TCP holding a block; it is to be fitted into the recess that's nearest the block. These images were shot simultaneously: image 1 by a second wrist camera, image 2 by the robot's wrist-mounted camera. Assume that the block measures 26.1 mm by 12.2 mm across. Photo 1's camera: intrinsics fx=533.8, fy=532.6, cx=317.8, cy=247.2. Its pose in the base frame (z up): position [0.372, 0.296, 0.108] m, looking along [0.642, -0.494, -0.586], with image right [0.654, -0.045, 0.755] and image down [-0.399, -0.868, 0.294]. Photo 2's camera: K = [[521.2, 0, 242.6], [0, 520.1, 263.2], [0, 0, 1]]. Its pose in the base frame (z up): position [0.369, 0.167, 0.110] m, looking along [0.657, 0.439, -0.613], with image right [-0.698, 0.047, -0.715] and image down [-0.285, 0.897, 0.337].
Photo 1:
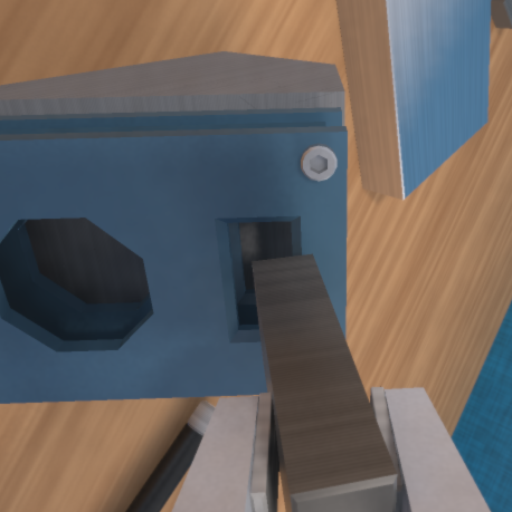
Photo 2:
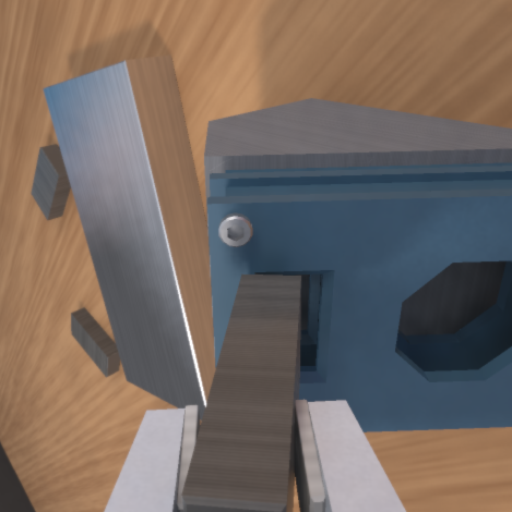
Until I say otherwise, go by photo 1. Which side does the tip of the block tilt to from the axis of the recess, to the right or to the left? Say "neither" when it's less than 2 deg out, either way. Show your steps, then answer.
Tip at [286, 310]
30 mm back along its center line: [311, 414]
If it were straight, that would be at [282, 416]
The difference has a component of 29.3 px to the right
At about 6.22 px/mm, that's 29.3 / 6.22 = 4.7 mm
Its tail end leans asin(4.7 / 30) = 9° that way, so its tip points to the left
So: left
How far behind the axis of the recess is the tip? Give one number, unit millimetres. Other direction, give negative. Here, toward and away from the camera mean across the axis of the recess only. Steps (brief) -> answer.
Photo 1: tip at [286, 310], recess at [262, 283]
Photo 2: tip at [272, 326], recess at [292, 331]
Let g be the gap along the axis, d the offset away from photo 1's camera, and s the offset to the right in photo 1
s ≈ 5.5 mm
In photo 1 it looks 5.1 mm out along the axis: 0.53 g + 0.85 d - 0.04 s = 5.1
In photo 2 it looks -1.8 mm out along the axis: 0.59 g - 0.77 d - 0.24 s = -1.8
Solving: g = 4.1 mm, d = 3.7 mm
So: 3.7
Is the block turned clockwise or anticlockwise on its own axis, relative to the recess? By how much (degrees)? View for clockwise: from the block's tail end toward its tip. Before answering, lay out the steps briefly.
Across its tip, its midline runs from [260, 314] to [312, 306]
Matched to the recess, that would run from [260, 313] to [312, 307]
So it's rolled about 1° anticlockwise
So: anticlockwise, 1 deg
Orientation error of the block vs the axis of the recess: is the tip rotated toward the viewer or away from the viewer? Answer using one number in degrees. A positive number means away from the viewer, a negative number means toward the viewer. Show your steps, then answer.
Tip at [286, 310]
30 mm back along its center line: [311, 414]
If it were straight, that would be at [282, 416]
The difference has a component of 2.5 px toward the viewer
At about 4.6 px/mm, that's 2.5 / 4.6 = 0.5 mm
Its tail end leans asin(0.5 / 30) = 1° that way, so its tip points away from the viewer
So: 1
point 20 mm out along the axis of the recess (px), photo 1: [255, 341]
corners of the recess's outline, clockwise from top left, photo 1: [225, 227], [290, 225], [295, 333], [237, 335]
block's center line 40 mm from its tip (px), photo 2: [251, 479]
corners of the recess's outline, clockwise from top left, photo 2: [263, 280], [324, 278], [318, 376], [263, 378]
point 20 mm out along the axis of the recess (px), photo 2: [304, 390]
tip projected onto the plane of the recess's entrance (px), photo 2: [270, 315]
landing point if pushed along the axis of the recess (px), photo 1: [286, 299]
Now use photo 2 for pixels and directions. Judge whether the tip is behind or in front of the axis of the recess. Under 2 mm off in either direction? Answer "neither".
in front
